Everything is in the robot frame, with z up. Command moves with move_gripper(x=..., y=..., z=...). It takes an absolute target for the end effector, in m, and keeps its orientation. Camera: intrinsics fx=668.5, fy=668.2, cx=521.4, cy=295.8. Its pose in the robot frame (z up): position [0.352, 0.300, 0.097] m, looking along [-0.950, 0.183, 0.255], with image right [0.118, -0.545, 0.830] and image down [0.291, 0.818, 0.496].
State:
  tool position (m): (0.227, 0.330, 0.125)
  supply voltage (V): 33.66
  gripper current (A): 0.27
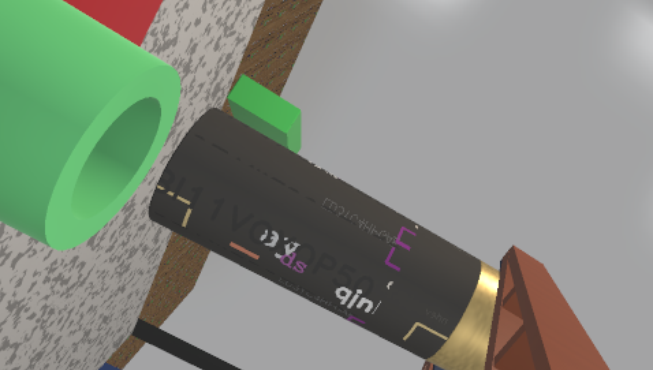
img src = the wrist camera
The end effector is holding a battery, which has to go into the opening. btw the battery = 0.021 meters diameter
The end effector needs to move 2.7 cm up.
move_gripper(x=0.227, y=0.330, z=0.152)
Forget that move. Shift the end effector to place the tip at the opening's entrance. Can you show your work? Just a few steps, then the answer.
Now at (0.227, 0.330, 0.125)
Move by (-0.003, 0.005, -0.009)
x: 0.227 - 0.003 = 0.224
y: 0.330 + 0.005 = 0.335
z: 0.125 - 0.009 = 0.116
Final answer: move_gripper(x=0.224, y=0.335, z=0.116)
